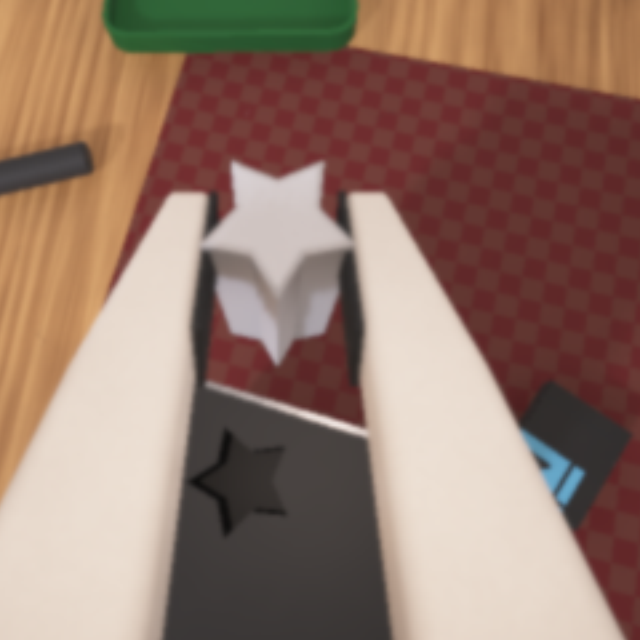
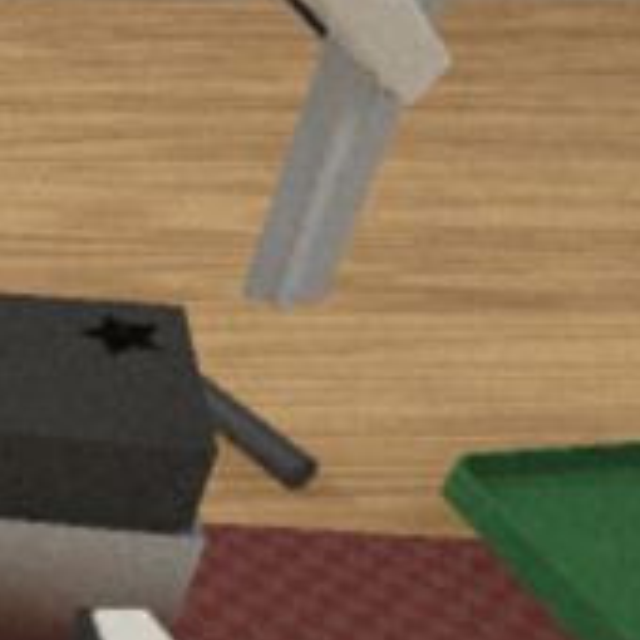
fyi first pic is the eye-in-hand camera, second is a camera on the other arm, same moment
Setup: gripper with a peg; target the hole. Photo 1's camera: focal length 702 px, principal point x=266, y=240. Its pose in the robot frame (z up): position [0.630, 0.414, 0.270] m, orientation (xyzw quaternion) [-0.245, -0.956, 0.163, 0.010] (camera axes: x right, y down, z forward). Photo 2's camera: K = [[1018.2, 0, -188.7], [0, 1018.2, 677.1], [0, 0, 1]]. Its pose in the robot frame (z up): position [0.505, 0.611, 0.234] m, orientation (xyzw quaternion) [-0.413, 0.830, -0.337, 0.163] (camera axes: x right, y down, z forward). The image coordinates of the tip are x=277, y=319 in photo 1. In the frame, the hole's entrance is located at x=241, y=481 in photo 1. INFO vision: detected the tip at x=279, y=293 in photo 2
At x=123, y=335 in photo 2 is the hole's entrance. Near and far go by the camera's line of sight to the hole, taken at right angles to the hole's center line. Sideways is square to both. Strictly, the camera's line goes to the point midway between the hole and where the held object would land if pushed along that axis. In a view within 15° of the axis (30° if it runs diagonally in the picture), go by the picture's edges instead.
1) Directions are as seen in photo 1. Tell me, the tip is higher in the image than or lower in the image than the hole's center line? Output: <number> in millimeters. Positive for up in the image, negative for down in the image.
32
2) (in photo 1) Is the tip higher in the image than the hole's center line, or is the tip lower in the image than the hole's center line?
higher
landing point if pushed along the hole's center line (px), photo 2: x=262, y=342
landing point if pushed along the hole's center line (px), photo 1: x=280, y=330
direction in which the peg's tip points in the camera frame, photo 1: [0.01, 0.30, 0.95]
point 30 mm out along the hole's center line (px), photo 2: x=154, y=209
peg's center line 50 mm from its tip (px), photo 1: x=277, y=251
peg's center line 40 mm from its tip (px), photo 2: x=346, y=109
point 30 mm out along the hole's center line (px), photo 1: x=224, y=482
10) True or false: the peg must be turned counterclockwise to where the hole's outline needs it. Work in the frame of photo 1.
False
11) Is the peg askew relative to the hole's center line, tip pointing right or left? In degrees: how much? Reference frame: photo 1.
left, 3 degrees
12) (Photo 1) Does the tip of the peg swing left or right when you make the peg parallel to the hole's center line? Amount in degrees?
right, 3 degrees
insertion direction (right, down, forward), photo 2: [-0.01, 0.69, 0.72]
